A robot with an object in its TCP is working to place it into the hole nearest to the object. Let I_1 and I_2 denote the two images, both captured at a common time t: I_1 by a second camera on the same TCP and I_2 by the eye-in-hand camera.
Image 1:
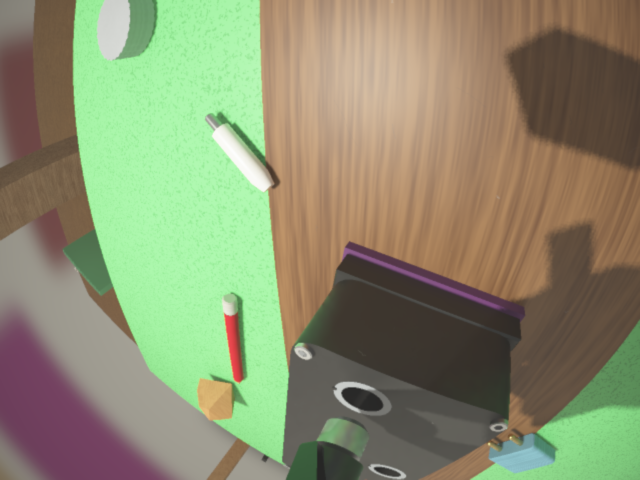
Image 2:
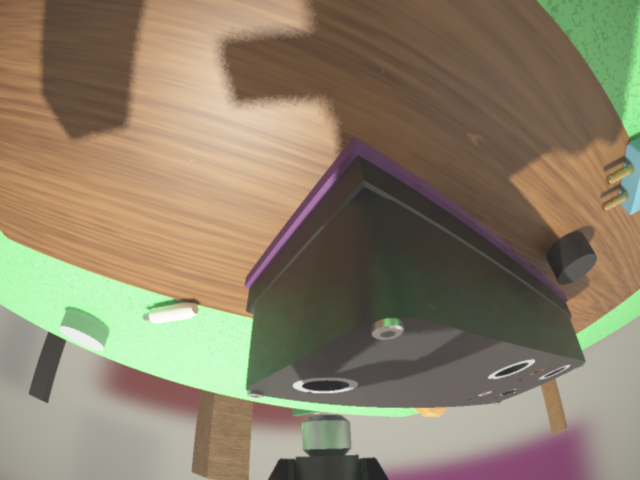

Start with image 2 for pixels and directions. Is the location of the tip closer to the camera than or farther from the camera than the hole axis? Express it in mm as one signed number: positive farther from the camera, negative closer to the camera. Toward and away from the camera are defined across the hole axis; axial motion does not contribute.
0.0
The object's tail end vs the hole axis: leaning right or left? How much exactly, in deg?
0.6 degrees right
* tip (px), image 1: (350, 424)
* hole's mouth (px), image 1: (361, 399)
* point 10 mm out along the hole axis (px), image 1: (351, 421)
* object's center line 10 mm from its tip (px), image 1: (339, 448)
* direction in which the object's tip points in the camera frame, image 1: [0.43, -0.48, 0.76]
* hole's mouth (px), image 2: (325, 386)
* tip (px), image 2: (326, 416)
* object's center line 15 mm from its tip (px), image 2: (327, 459)
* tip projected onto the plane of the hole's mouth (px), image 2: (325, 386)
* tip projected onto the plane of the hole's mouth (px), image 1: (361, 399)
